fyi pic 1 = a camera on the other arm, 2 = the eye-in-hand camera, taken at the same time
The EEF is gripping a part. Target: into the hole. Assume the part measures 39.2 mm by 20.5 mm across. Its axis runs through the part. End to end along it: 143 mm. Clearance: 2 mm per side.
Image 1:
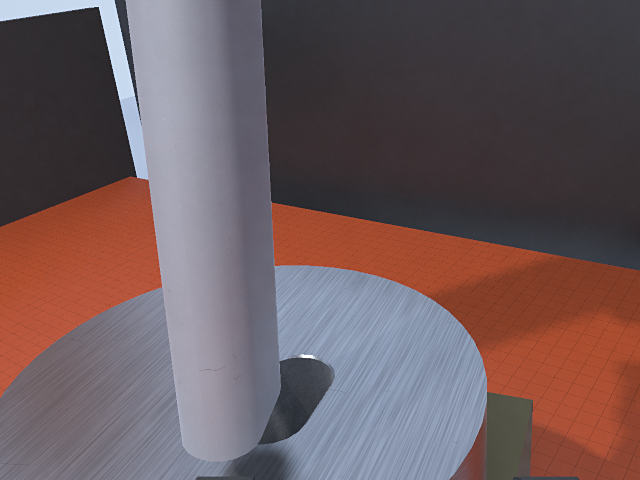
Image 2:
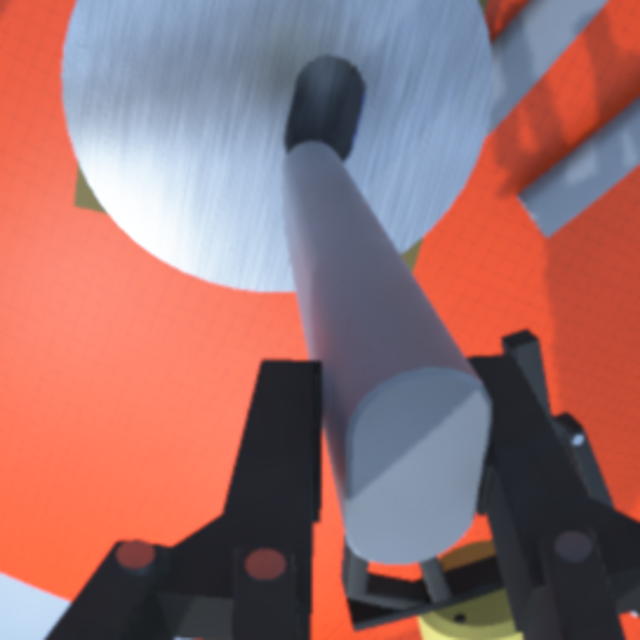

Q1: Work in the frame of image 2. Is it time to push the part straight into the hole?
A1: No. Swing the part's rear end 4° left and 2° down in the image, pivoting on its tip. Roll it 13° clockwise, as seen from its rear end. Shift the part 5 mm right and 26 mm up in the image. Then slide it straight in.
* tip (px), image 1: (234, 412)
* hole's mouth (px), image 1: (281, 395)
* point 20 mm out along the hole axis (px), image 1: (273, 340)
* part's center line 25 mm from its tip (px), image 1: (227, 332)
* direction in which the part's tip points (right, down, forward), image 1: [0.02, 0.92, 0.39]
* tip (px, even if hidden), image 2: (311, 196)
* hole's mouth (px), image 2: (324, 115)
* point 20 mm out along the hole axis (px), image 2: (327, 128)
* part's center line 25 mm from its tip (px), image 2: (320, 219)
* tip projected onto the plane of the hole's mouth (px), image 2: (310, 184)
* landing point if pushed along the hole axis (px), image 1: (241, 452)
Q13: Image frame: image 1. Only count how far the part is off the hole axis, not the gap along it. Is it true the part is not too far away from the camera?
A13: Yes
